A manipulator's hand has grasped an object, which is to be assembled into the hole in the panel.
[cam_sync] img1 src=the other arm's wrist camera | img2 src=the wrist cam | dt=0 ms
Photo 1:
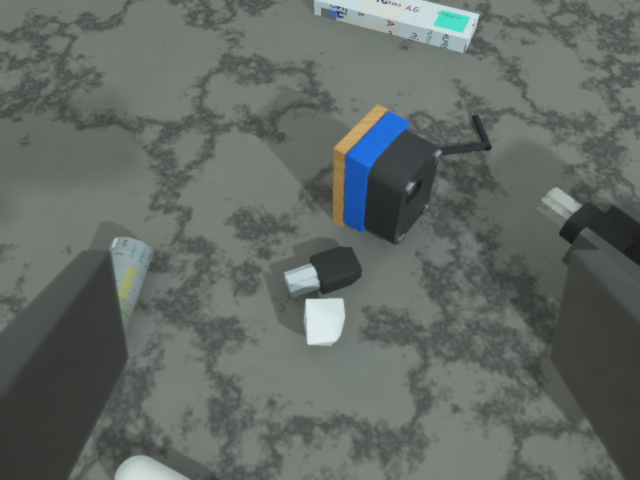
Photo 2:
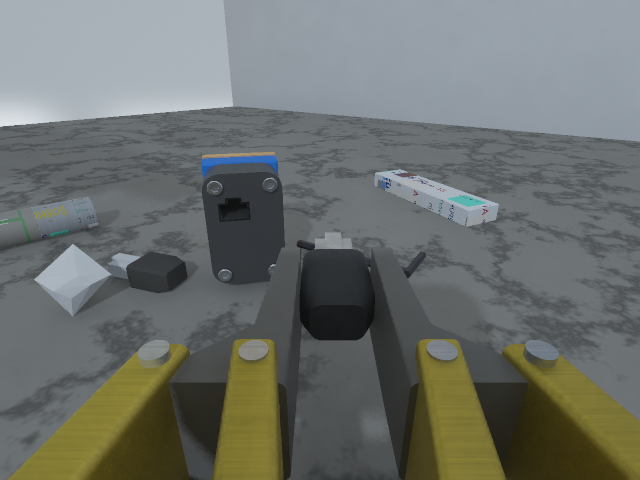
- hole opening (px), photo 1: x=414, y=192
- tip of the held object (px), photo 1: x=546, y=197
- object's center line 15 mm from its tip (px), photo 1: x=573, y=217
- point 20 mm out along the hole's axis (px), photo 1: x=450, y=212
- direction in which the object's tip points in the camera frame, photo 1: [-0.64, -0.64, 0.43]
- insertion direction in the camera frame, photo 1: [-0.79, -0.50, 0.35]
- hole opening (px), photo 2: x=234, y=211
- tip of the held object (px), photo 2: x=332, y=247
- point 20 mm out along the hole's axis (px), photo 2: x=235, y=229
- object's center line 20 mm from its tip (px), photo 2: x=334, y=278
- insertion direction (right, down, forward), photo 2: [-0.22, -0.40, 0.89]
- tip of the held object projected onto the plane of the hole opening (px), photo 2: x=304, y=199
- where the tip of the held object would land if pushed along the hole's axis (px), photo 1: x=449, y=147
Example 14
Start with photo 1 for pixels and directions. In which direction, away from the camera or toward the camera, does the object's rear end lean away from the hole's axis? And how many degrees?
8° toward
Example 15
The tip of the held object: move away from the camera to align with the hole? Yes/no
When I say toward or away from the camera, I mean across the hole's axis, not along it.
no
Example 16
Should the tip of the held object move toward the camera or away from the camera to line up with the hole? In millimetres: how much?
17.0 mm toward
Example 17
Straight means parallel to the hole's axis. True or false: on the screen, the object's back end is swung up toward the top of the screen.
False
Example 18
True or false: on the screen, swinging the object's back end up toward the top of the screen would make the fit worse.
False
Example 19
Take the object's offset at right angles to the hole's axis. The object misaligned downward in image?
No
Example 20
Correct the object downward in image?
Yes
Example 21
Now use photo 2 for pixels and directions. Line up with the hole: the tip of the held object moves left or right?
left
